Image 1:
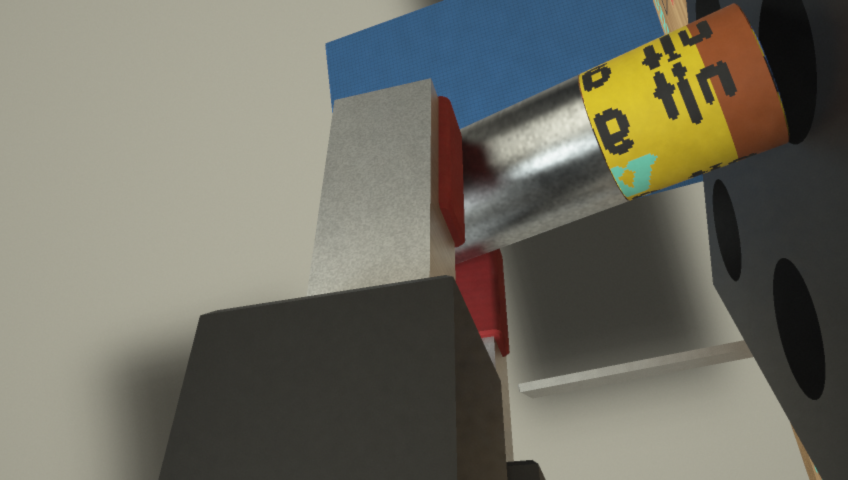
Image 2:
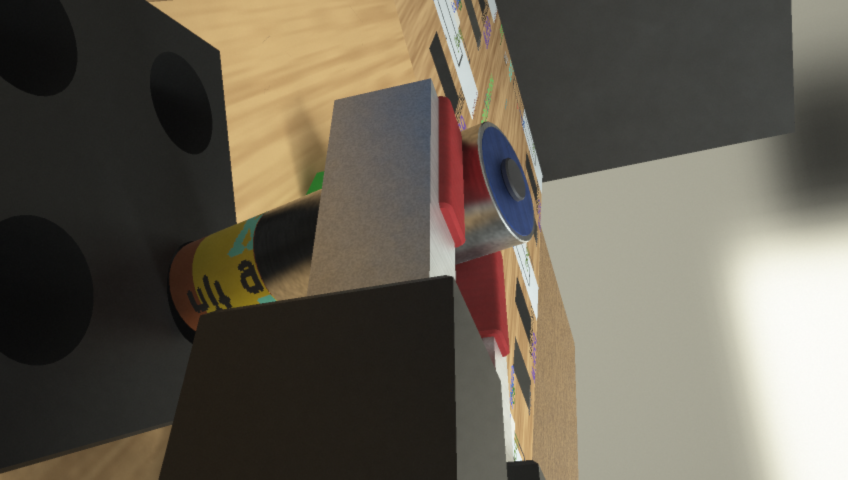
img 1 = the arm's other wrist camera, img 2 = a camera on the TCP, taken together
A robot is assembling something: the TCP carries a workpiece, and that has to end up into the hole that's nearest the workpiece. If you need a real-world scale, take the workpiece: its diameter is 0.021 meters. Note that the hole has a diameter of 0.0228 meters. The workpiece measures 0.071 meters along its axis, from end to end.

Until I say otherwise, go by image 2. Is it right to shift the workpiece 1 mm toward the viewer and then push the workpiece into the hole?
No. That move goes the wrong way. Swing the workpiece's back end 8° toward the bottom of the picture and 13° away from the viewer, pivoting on its leading end. Shift the workpiece 1 mm away from the viewer. Then guide it straight in.
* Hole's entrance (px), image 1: (784, 63)
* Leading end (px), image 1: (762, 72)
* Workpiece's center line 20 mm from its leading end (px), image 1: (624, 129)
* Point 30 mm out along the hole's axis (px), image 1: (566, 108)
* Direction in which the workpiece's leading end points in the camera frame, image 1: [0.85, -0.33, -0.41]
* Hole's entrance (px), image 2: (200, 293)
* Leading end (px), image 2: (209, 289)
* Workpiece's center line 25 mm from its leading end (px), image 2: (299, 256)
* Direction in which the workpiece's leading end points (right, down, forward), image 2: [-0.85, 0.29, 0.44]
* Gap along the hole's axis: 3 mm
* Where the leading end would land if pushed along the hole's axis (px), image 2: (198, 291)
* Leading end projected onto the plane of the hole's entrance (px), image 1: (783, 68)
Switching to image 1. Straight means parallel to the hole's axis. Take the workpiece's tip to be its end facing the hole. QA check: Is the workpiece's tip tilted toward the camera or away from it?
The tip is tilted 9° toward the camera.
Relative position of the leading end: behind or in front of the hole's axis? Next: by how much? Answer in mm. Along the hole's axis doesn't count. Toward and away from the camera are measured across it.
1 mm behind
